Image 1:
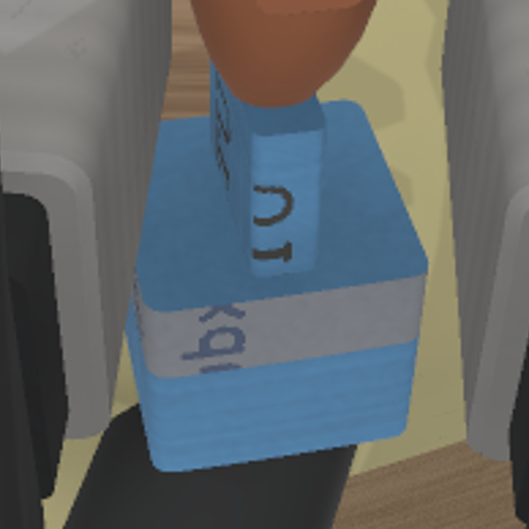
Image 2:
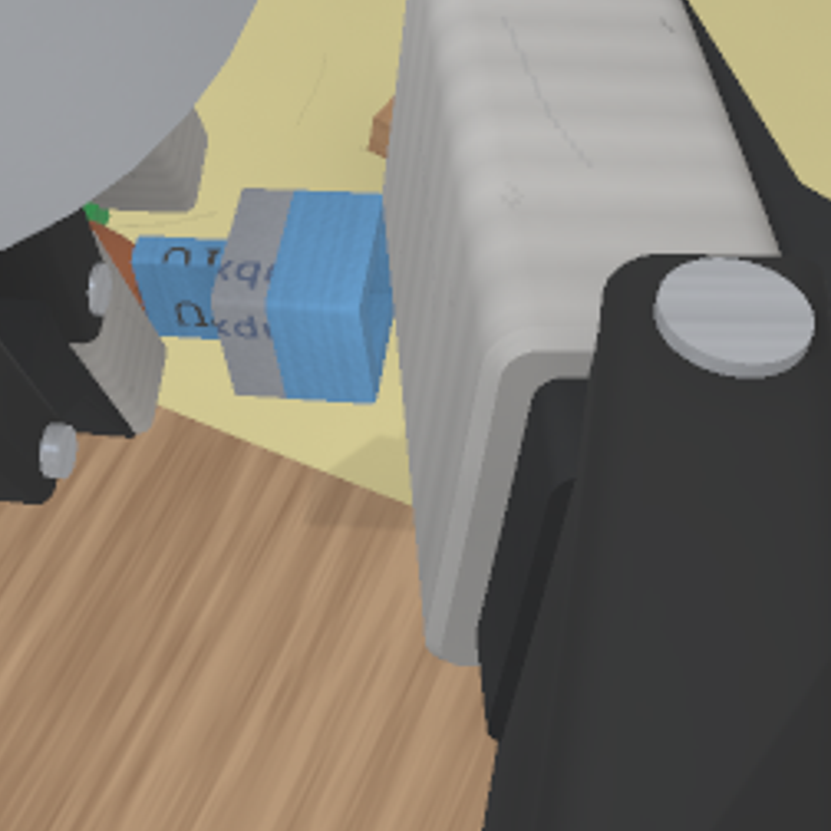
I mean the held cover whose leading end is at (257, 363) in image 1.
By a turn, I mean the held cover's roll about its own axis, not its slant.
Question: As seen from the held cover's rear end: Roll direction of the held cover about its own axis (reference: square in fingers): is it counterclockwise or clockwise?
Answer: Counterclockwise

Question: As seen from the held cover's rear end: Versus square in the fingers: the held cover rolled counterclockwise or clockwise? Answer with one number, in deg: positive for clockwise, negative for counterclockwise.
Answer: -15

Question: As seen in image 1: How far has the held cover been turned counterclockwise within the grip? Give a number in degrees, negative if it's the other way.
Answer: 15

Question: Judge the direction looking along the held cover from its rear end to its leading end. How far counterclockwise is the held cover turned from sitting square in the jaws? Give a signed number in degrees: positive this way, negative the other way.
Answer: 15
